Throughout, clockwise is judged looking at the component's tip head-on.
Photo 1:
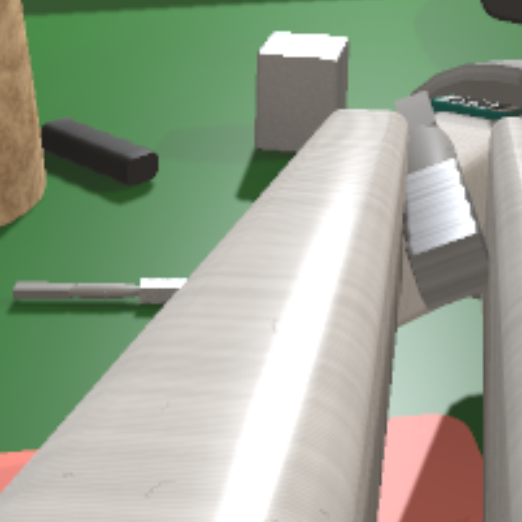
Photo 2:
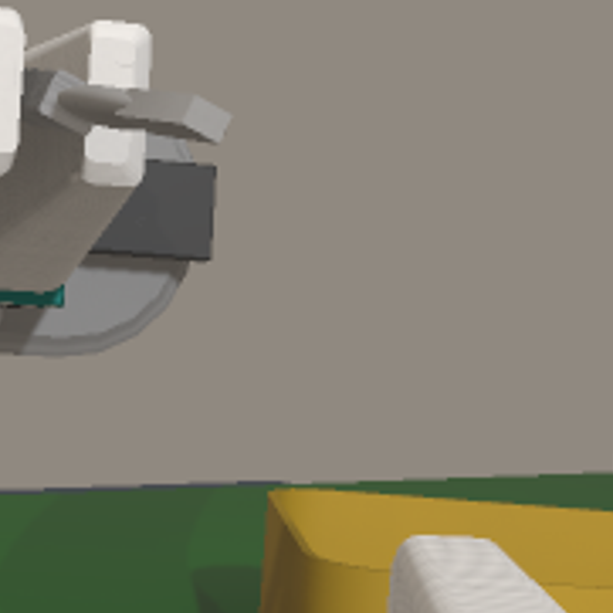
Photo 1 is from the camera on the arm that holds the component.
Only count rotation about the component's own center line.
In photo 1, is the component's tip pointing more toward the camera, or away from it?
away
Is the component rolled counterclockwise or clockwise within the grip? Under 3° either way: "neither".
clockwise
